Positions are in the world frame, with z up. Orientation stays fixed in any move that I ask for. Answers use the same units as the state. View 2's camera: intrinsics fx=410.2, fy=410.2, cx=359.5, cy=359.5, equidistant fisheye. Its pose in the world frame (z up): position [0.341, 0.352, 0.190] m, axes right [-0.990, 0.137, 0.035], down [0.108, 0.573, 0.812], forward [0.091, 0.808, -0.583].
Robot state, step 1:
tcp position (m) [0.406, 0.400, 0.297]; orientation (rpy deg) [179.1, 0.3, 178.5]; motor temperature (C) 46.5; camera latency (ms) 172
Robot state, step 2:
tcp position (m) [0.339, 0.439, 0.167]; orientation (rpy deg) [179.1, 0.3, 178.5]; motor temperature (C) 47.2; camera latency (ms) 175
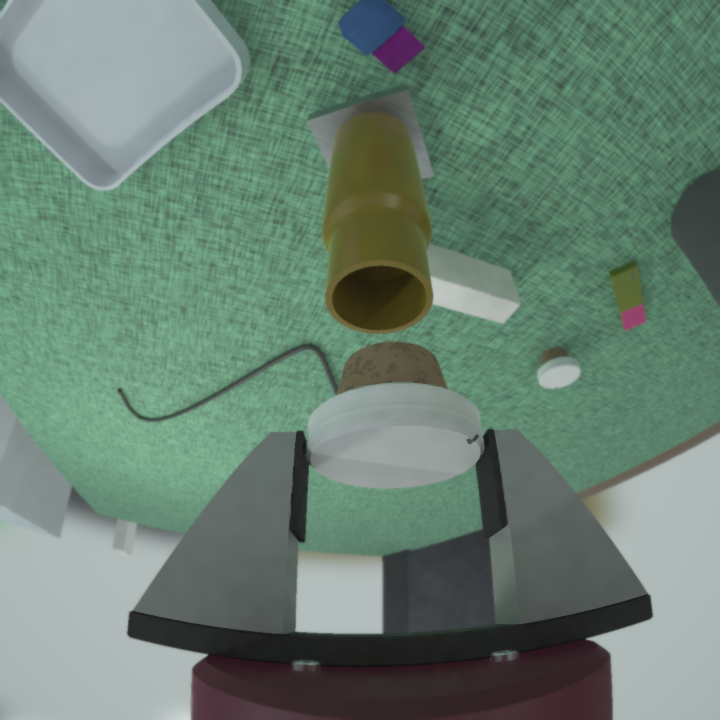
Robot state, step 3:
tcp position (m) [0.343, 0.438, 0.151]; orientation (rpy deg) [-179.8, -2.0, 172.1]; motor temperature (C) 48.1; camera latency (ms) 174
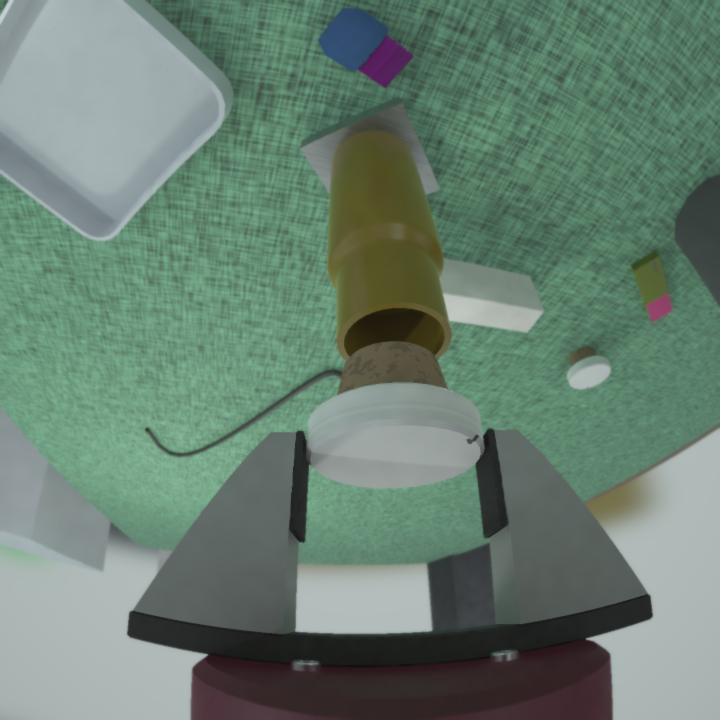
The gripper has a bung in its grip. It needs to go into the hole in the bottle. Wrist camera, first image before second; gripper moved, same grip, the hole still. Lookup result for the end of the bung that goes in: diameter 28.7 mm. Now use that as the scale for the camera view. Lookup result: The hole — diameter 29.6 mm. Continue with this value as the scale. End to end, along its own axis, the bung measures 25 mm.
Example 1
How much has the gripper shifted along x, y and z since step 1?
[-0.063, 0.038, -0.146]

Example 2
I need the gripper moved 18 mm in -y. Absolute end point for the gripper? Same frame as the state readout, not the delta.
[0.343, 0.420, 0.151]

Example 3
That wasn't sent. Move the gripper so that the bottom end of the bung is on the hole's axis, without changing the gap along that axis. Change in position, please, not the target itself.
[-0.002, 0.008, 0.000]
